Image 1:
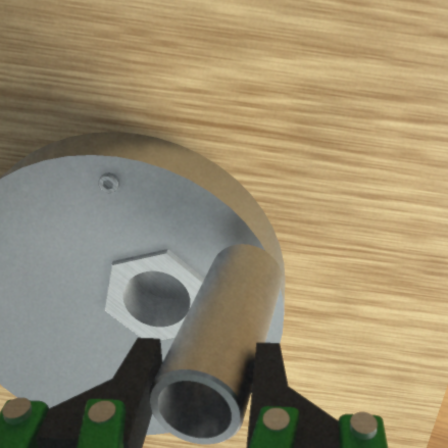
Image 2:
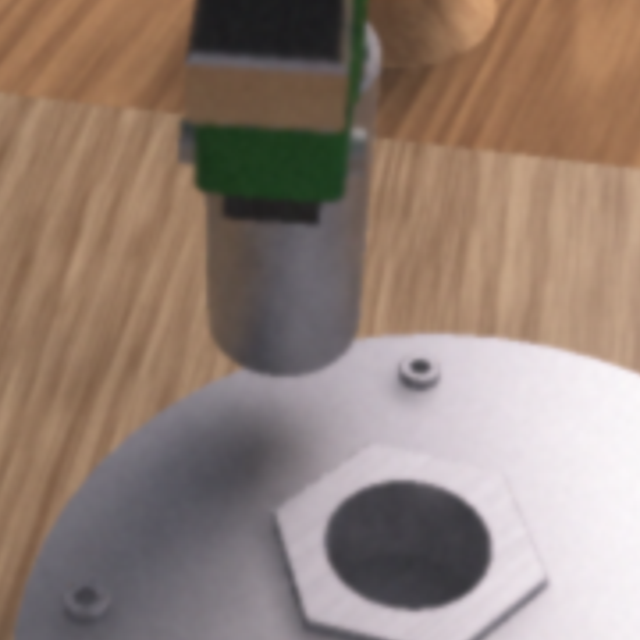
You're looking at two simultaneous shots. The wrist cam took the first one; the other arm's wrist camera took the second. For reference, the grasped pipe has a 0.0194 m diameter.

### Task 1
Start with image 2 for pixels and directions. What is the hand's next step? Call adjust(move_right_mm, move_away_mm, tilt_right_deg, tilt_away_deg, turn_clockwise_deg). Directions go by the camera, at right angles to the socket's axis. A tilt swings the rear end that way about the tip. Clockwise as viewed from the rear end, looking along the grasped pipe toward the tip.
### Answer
adjust(16.9, -27.6, -1, 8, 0)
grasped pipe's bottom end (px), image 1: (246, 275)
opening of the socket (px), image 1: (156, 299)
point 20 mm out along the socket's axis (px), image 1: (139, 345)
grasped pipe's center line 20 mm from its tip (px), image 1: (228, 323)
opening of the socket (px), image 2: (408, 543)
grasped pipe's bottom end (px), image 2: (283, 316)
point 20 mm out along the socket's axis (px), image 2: (419, 429)
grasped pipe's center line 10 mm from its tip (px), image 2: (285, 265)
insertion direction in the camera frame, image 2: [-0.01, 0.74, 0.68]
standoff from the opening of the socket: 10.0 mm
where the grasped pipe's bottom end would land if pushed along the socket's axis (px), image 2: (282, 371)
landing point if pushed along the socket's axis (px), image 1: (249, 255)
